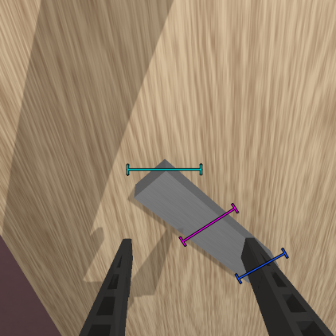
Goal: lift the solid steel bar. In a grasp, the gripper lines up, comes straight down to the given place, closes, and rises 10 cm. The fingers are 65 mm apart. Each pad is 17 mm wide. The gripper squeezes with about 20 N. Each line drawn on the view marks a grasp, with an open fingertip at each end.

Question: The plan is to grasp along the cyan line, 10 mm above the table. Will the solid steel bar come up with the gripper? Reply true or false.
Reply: false
